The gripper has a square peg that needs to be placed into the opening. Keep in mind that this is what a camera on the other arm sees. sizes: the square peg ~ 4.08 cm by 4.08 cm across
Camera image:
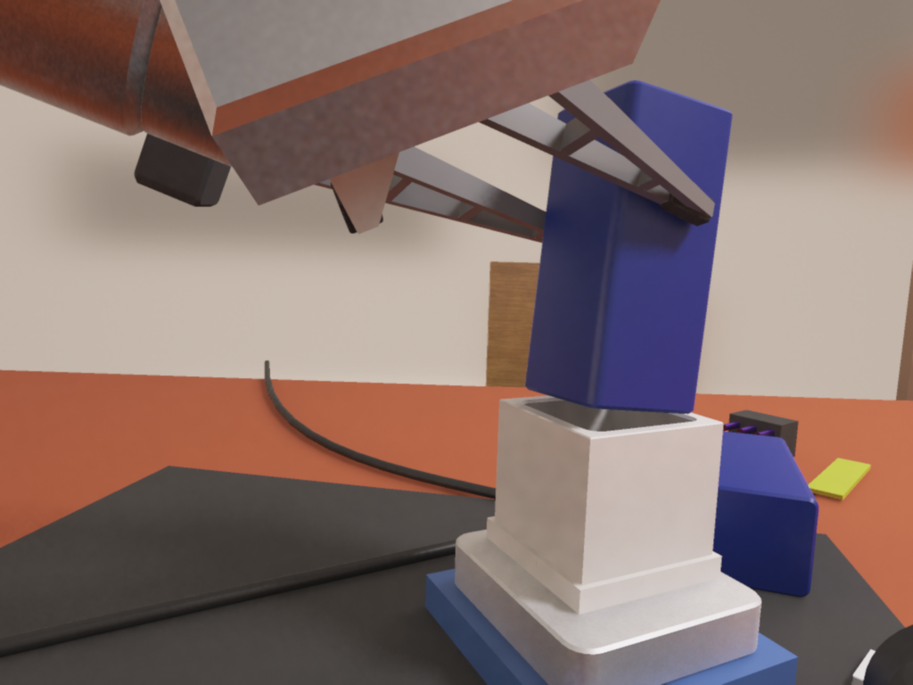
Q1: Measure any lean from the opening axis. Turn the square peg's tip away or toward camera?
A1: away
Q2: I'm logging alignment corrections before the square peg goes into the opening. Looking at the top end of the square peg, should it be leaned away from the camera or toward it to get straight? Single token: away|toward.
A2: toward
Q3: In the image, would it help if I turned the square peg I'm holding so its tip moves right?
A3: Yes
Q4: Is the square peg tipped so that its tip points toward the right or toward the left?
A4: Its tip points toward the left.
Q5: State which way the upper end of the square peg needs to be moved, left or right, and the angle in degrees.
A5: Left, 4 degrees
